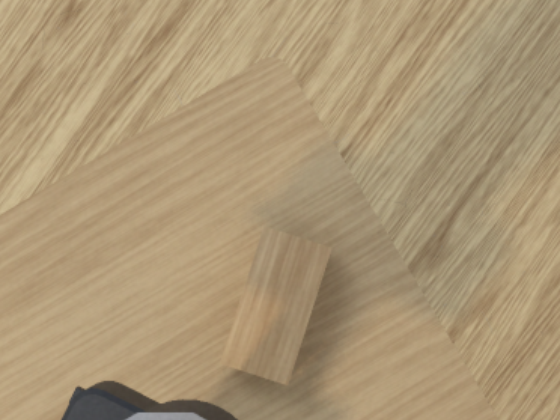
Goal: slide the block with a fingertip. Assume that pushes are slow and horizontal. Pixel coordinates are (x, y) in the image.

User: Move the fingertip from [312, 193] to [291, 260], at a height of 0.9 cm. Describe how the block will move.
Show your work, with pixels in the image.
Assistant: In the image, it goes mostly down.
The center of mass is at [276, 304].
The push's line passes through the center of mass.
Pushing down, through the center of mass, slides it with almost no turn.
Answer: It slides along with almost no turn.
